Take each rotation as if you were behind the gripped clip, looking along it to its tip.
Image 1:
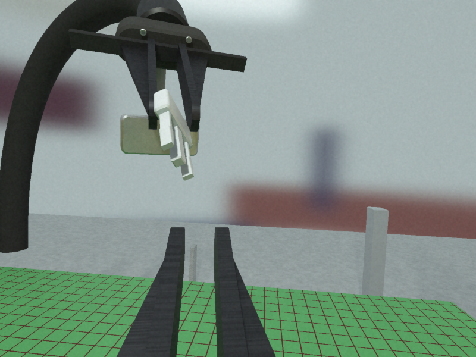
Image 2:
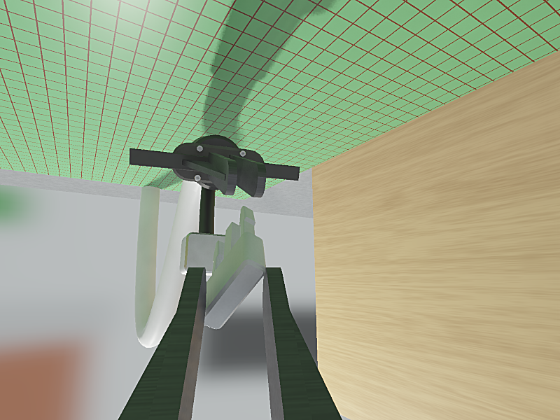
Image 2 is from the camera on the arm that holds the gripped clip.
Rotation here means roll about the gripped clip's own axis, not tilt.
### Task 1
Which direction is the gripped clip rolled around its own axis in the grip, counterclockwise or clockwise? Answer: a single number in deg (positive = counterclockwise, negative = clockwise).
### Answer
-31
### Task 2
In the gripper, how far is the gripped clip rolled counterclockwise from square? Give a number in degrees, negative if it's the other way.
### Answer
-31
